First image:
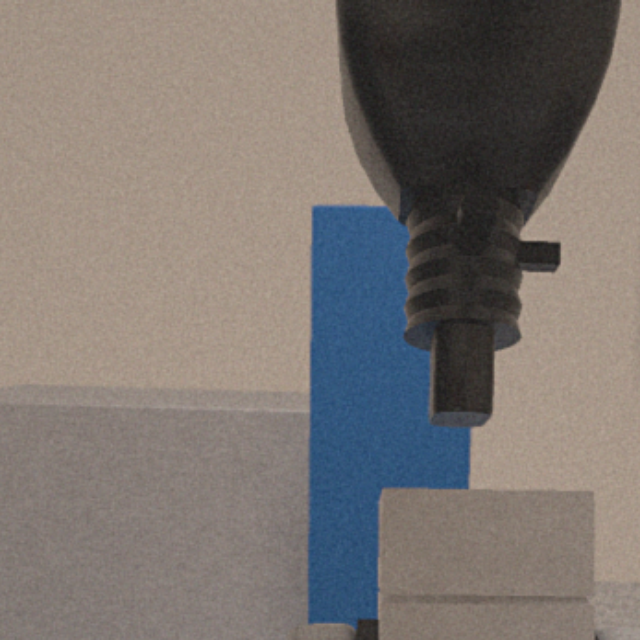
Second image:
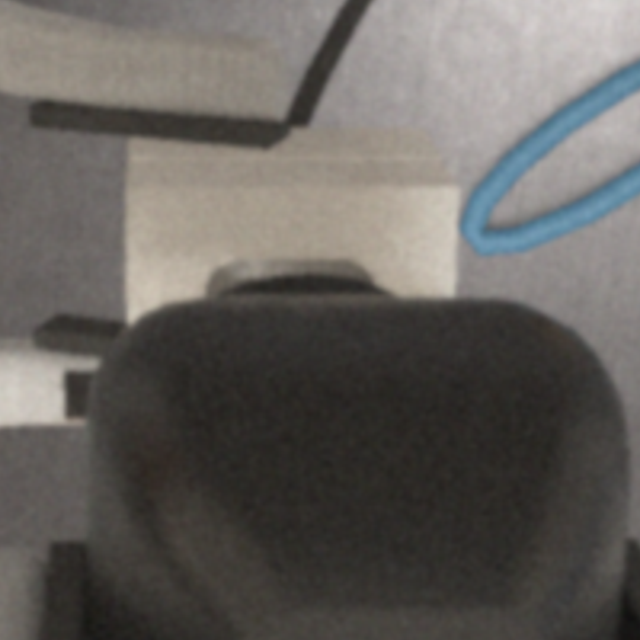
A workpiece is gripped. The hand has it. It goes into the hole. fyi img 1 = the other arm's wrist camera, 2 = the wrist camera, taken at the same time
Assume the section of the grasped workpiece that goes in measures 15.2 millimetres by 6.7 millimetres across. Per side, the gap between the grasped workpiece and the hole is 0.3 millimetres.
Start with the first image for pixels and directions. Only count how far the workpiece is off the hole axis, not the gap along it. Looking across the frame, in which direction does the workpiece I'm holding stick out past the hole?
To the left.

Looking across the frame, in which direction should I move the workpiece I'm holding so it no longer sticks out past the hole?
To the right.
